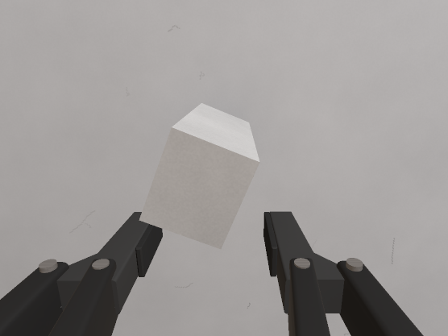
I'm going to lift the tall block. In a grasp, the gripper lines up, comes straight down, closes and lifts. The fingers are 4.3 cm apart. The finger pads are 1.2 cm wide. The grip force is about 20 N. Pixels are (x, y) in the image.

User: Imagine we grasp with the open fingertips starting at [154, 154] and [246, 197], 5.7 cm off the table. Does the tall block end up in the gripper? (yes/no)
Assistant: yes
